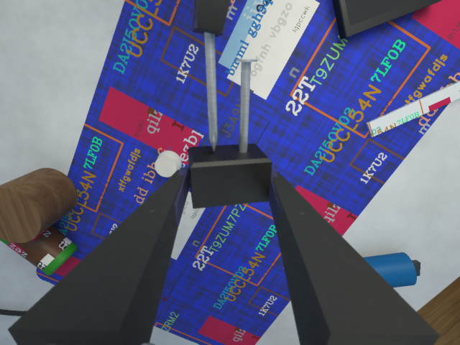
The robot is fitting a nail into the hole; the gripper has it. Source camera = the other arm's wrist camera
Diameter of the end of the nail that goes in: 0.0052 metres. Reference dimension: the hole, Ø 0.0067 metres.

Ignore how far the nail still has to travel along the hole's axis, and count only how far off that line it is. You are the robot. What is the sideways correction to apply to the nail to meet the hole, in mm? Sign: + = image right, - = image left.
-3.5 mm

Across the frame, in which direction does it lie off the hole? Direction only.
right
